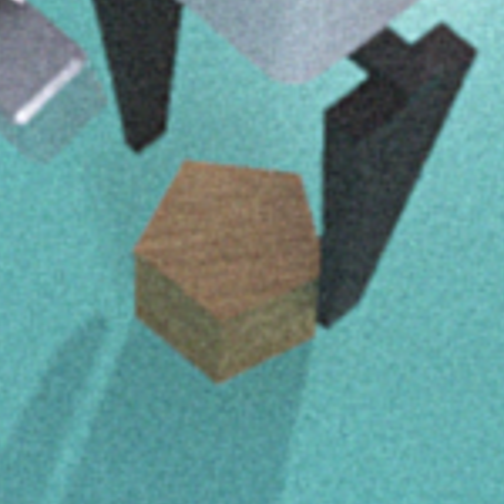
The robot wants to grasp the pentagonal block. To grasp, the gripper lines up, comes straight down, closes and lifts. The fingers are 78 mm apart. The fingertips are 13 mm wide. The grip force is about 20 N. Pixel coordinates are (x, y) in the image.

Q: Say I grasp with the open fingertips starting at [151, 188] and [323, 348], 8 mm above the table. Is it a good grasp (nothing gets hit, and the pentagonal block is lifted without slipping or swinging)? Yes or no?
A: Yes
